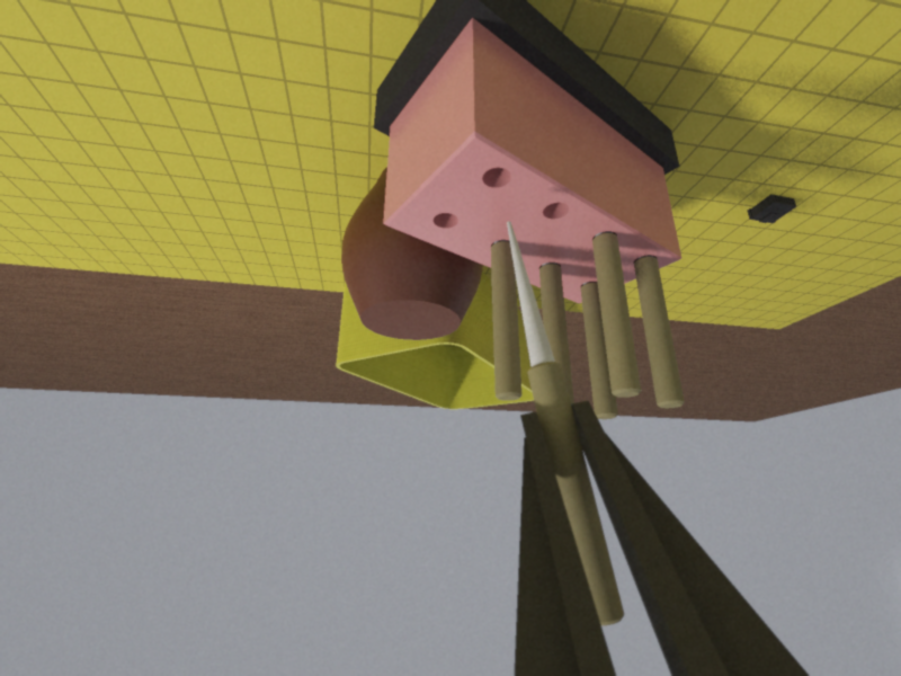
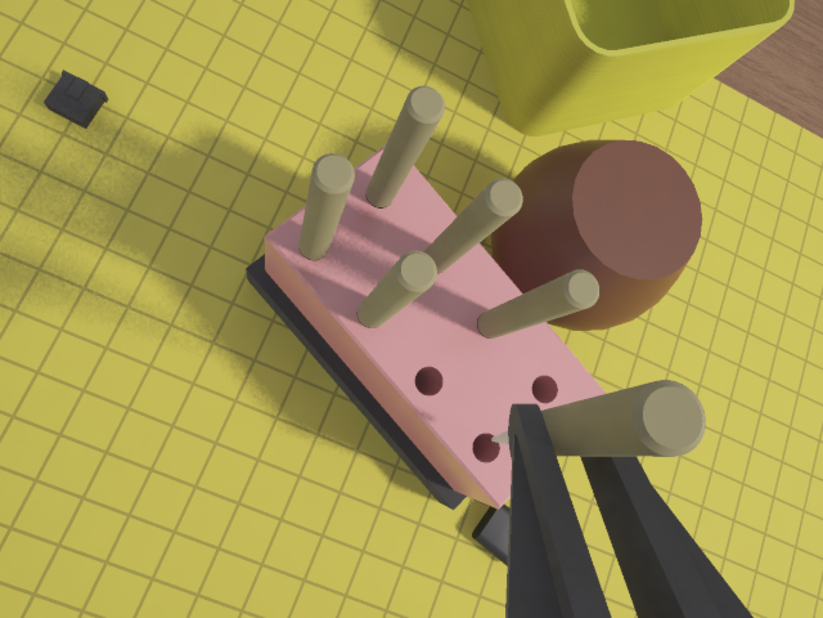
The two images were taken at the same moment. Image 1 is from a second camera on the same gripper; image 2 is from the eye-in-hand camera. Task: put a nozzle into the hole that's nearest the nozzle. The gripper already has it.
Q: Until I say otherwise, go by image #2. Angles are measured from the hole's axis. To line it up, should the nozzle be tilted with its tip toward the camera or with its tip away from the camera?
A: Tilt it 9° with its tip toward the camera.

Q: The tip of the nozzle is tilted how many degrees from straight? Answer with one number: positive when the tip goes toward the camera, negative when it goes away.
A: -9°

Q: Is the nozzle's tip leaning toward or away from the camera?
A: It's leaning away from the camera.

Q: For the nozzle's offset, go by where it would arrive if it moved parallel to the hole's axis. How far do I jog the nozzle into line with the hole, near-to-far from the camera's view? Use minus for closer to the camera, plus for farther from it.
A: +4 mm

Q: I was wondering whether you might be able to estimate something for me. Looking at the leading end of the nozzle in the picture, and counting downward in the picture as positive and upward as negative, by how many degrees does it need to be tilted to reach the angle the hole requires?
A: -3°

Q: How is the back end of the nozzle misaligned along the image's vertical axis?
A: Tilted up

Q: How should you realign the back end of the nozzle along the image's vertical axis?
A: Tilt it down

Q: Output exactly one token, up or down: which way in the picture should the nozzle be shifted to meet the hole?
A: down

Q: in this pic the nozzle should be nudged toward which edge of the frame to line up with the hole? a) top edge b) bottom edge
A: b

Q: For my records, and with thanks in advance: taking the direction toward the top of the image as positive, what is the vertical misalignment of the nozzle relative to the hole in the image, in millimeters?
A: +3 mm
